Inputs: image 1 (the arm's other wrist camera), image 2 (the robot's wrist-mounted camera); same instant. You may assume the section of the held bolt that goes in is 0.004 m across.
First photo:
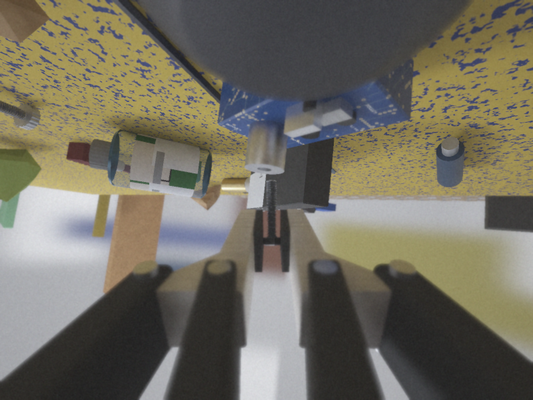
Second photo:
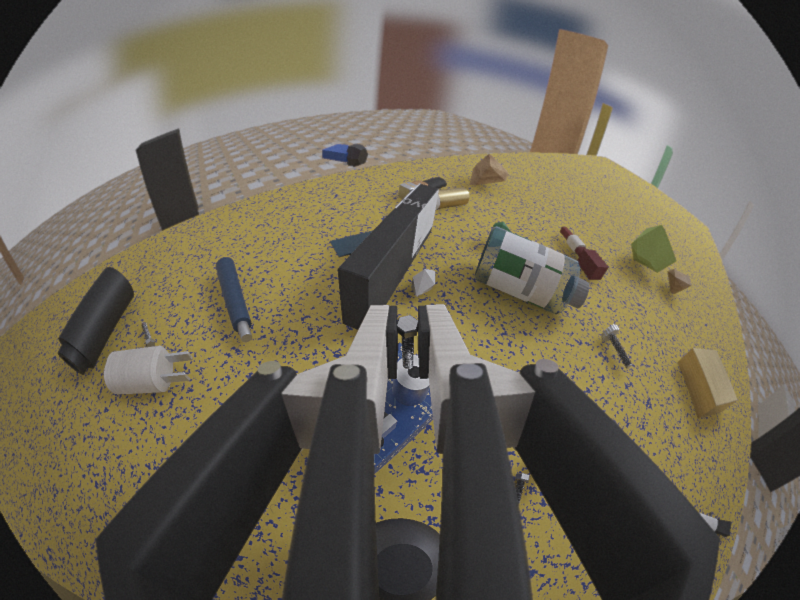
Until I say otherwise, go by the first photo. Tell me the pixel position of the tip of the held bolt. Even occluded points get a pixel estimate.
(271, 181)

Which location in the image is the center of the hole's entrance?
(264, 169)

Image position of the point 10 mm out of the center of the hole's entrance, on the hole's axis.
(261, 196)

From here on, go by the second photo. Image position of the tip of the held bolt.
(407, 364)

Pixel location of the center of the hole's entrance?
(414, 371)

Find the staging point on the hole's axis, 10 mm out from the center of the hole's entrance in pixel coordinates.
(418, 357)

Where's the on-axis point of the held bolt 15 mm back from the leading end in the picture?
(407, 339)

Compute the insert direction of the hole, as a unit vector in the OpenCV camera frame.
[-0.09, 0.69, 0.72]

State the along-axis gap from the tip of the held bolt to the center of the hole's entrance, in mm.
3.9

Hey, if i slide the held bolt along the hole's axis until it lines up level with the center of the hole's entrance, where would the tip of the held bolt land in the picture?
(406, 370)

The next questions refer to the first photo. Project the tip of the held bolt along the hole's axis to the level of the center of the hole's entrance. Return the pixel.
(272, 170)
